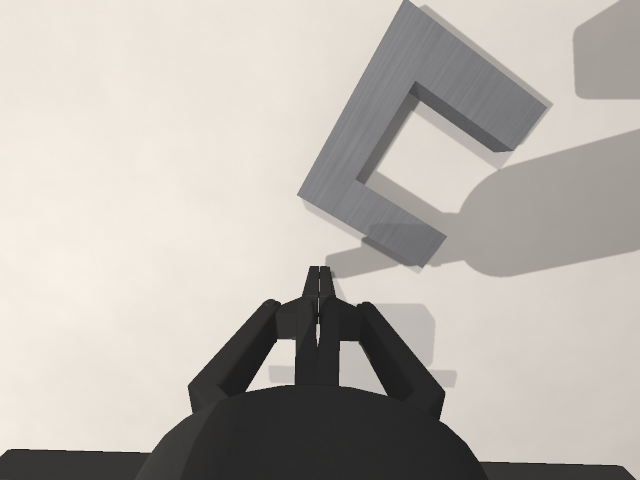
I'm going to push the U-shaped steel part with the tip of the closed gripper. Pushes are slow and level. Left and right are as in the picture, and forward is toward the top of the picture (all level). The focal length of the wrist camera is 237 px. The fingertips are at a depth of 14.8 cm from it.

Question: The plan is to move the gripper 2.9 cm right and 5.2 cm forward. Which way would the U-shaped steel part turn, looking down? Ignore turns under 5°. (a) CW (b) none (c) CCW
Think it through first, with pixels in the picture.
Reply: The push goes from (319, 277) to (371, 194).
In the picture, it goes mostly up.
The center of mass is at (399, 147).
The push's line passes through the center of mass.
Pushing up, through the center of mass, slides it with almost no turn.
Answer: b
